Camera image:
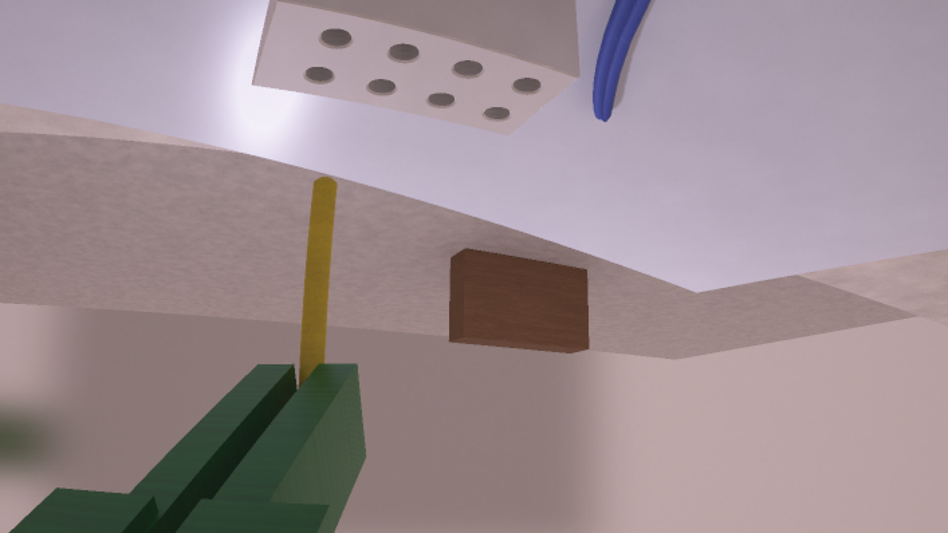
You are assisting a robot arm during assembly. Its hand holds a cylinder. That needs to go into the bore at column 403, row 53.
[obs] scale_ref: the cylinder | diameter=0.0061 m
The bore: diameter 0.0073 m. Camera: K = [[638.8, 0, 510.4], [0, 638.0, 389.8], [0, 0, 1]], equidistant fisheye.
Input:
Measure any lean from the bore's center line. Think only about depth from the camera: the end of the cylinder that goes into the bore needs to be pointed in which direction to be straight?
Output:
Away from the camera
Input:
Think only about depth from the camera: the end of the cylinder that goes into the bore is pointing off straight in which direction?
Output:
Toward the camera
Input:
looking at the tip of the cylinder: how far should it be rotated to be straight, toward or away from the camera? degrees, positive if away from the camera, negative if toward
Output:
+3°
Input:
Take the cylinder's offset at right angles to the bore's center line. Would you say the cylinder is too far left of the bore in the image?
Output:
Yes
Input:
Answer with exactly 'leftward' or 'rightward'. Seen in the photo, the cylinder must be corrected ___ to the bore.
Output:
rightward
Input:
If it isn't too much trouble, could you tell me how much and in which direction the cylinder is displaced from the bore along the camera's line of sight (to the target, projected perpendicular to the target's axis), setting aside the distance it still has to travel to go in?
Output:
18.7 mm away from the camera
